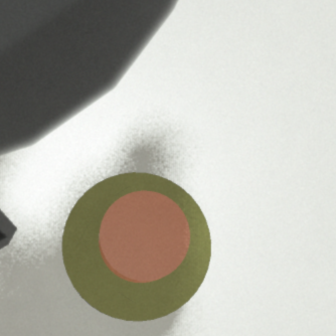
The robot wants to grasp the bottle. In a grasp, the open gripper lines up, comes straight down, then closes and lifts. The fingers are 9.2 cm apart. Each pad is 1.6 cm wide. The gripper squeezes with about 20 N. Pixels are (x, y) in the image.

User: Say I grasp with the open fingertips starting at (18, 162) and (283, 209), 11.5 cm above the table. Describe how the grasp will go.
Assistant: It slips out as the fingers close.
